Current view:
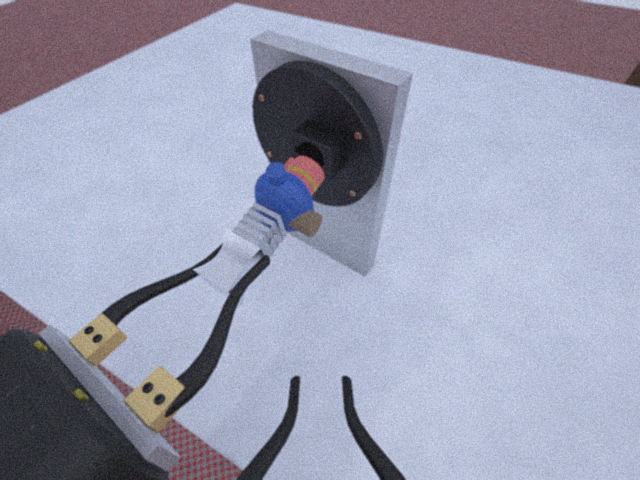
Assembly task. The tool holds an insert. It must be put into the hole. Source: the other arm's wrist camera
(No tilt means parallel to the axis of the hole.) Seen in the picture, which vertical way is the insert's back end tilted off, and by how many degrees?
Down, 10°

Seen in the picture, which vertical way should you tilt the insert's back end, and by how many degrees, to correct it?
Up, 10°

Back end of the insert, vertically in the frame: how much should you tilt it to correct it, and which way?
10°, up

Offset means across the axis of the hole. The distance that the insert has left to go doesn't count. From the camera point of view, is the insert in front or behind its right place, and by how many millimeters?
In front, 15 mm

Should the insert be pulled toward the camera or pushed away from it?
pushed

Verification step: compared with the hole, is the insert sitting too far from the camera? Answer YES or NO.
NO

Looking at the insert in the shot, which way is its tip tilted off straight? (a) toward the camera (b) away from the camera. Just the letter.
a
